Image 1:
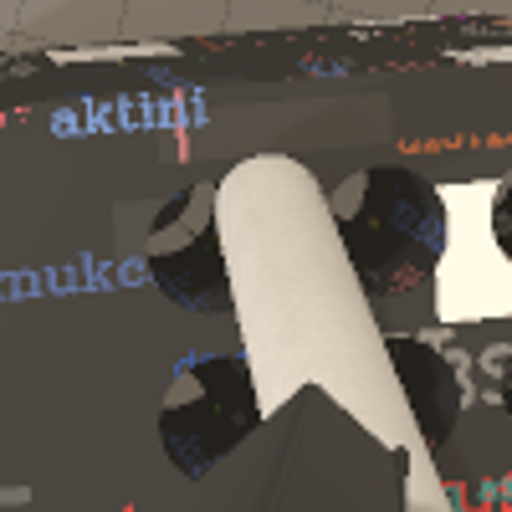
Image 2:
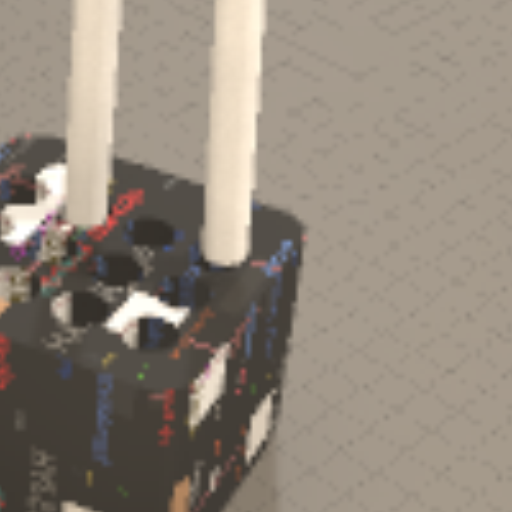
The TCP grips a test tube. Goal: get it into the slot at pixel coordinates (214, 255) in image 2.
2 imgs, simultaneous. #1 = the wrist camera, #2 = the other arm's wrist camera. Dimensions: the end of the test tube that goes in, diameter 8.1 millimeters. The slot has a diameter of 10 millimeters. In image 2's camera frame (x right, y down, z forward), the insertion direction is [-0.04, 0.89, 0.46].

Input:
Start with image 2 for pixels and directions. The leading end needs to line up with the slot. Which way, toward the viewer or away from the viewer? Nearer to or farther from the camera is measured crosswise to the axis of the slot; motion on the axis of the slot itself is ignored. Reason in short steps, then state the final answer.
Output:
Leading end at [224, 255], slot at [214, 255]
Gap along the axis ≈ 3.6 mm
Pushed straight in, it lands at [222, 271]
Its miss has a component of 15.3 px toward the viewer
Scale that way ≈ 3.23 px/mm
Offset = 15.3 / 3.23 = 4.7 mm
Final answer: Away
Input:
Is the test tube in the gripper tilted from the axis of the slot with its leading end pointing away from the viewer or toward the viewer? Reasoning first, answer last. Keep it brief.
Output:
Leading end at [224, 255]
30 mm back along its center line: [234, 100]
If it were straight, that would be at [240, 111]
The difference has a component of 11.7 px away from the viewer
At about 3.0 px/mm, that's 11.7 / 3.0 = 3.9 mm
Its back end leans asin(3.9 / 30) = 7° that way, so its leading end points toward the viewer
Final answer: Toward
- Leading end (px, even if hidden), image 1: [268, 205]
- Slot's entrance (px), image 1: [213, 247]
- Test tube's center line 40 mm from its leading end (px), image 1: [313, 347]
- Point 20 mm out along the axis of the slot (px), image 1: [257, 288]
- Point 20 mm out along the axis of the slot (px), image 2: [225, 162]
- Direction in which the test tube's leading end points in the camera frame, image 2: [-0.02, 0.94, 0.33]
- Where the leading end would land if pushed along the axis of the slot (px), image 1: [260, 199]
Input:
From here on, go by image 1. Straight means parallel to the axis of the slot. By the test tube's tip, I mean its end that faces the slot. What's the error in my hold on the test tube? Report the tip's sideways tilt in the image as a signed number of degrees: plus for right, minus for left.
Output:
6°
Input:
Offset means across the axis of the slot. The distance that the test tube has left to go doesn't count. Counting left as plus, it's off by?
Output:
-3.6 mm
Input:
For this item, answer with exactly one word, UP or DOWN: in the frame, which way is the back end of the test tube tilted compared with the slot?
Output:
DOWN
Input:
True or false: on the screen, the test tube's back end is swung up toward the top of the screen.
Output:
False
